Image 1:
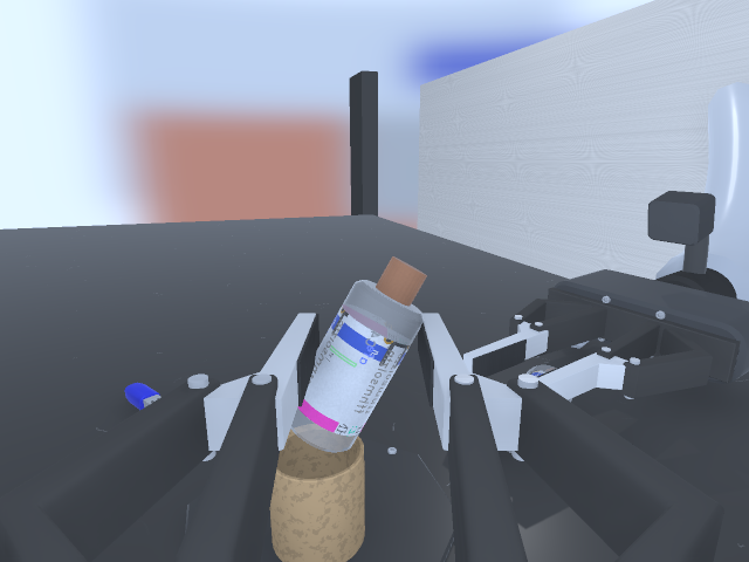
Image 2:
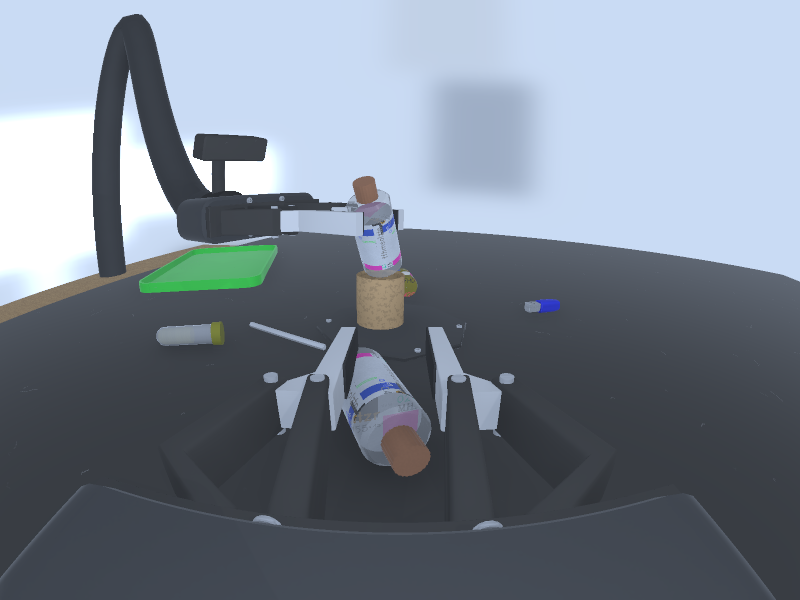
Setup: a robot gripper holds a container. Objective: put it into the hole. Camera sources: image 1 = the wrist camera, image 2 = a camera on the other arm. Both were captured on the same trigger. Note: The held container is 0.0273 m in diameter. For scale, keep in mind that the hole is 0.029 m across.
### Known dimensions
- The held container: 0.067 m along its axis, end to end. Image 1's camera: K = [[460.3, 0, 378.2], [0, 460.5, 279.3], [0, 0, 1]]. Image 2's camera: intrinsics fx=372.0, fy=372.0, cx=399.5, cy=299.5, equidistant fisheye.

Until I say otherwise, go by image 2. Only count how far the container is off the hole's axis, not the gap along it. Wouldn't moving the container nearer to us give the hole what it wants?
No

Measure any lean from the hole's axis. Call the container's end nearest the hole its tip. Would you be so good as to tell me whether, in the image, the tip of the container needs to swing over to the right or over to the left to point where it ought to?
It needs to swing 11° over to the left.

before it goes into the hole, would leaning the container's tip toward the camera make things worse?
no

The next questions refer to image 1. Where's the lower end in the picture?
(316, 430)

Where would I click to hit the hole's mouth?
(315, 449)

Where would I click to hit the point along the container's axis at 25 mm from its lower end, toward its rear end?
(350, 371)

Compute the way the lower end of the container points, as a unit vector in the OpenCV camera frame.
[-0.49, 0.87, 0.10]

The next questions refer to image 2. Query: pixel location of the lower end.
(383, 266)

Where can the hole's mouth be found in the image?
(380, 274)

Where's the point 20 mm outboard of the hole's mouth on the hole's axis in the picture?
(381, 246)

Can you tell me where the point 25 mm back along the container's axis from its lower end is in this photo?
(376, 237)

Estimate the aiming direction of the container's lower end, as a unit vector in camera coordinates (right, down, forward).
[0.15, 0.70, 0.70]

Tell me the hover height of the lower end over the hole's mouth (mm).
6.0

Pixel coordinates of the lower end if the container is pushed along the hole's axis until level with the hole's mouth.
(383, 274)

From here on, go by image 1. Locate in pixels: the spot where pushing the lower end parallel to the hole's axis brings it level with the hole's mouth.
(317, 445)

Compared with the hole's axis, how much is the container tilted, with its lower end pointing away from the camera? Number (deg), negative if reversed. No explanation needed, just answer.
-3

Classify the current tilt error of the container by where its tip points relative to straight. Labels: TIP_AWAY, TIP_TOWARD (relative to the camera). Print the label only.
TIP_TOWARD
